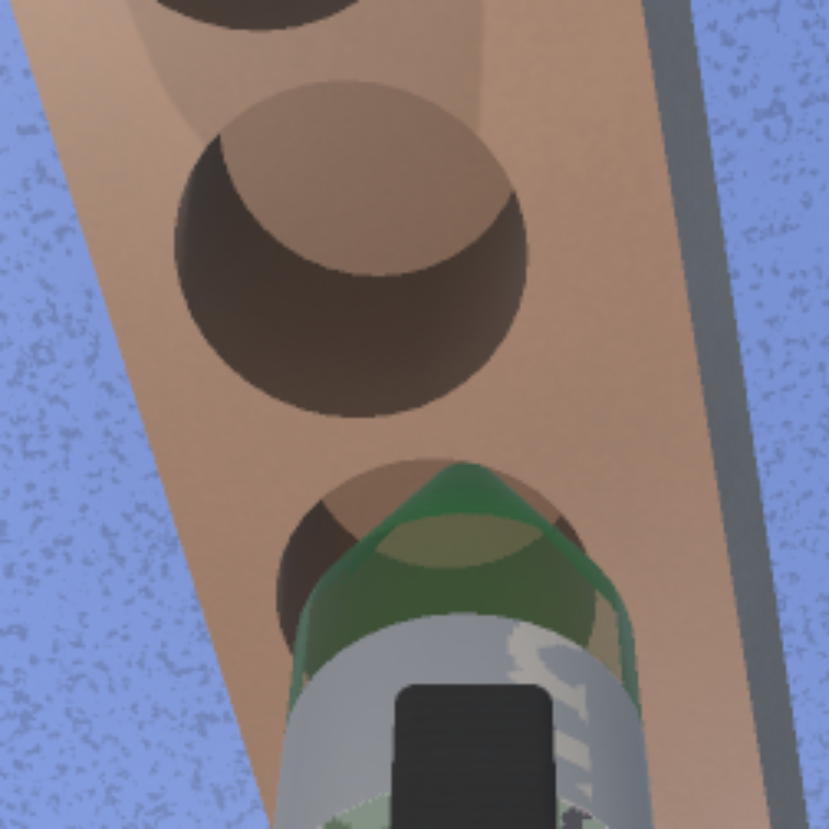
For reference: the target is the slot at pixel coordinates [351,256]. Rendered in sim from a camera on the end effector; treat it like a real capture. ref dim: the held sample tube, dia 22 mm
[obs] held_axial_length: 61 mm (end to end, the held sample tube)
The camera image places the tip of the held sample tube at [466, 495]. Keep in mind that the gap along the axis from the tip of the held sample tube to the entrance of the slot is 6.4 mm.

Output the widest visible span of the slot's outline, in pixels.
355 px
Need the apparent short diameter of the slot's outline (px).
333 px
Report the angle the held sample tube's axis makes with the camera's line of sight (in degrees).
32°
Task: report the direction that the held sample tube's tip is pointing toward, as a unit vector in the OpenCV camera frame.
[0.00, -0.62, 0.79]
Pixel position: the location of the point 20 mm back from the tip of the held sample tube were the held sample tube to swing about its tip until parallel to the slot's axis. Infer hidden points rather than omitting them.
[460, 640]
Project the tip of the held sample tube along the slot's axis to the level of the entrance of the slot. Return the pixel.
[467, 455]
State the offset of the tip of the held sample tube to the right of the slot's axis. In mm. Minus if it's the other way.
+10
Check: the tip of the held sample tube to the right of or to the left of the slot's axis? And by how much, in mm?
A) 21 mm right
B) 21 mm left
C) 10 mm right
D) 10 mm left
C
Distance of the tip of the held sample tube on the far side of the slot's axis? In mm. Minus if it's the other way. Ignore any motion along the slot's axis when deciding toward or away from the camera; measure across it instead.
+14
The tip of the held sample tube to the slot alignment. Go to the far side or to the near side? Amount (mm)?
near side, 14 mm
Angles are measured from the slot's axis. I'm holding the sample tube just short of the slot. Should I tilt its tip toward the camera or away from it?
Away from the camera.
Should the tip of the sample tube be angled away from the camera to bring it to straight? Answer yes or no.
yes
